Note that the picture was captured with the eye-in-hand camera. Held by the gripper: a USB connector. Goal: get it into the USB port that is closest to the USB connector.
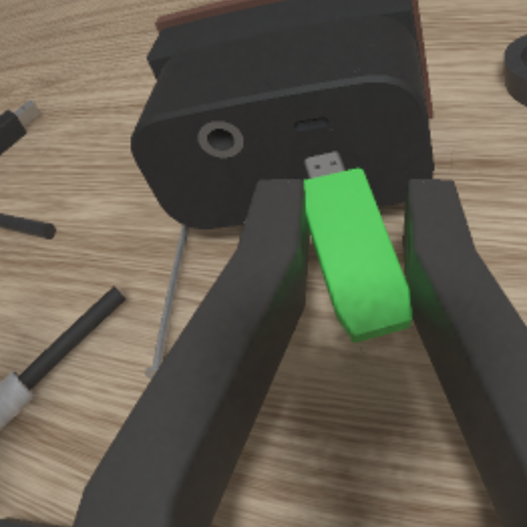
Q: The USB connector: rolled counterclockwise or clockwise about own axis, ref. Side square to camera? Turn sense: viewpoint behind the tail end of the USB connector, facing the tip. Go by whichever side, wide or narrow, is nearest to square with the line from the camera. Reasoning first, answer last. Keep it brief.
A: Across its tip, its midline runs from [304, 161] to [339, 153]
Square to the camera, that would run from [304, 163] to [338, 151]
So it's rolled about 11° clockwise
Answer: clockwise

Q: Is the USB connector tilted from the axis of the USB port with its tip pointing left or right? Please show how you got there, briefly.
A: Tip at [321, 157]
30 mm back along its center line: [360, 270]
If it were straight, that would be at [315, 259]
The difference has a component of 47.9 px right
At about 5.1 px/mm, that's 47.9 / 5.1 = 9.4 mm
Its tail end leans asin(9.4 / 30) = 18° that way, so its tip points left
Answer: left

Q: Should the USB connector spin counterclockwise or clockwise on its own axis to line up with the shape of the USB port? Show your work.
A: Across its tip, its midline runs from [304, 161] to [339, 153]
Matched to the USB port, that would run from [304, 163] to [338, 151]
So it's rolled about 11° clockwise
Answer: counterclockwise

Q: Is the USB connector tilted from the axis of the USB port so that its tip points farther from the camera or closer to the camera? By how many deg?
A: 10° closer

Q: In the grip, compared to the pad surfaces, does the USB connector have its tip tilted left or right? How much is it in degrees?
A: 17° left
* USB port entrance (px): [311, 124]
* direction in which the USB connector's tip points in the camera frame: [-0.29, -0.83, 0.47]
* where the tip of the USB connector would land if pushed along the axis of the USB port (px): [323, 126]
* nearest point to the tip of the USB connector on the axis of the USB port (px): [308, 154]
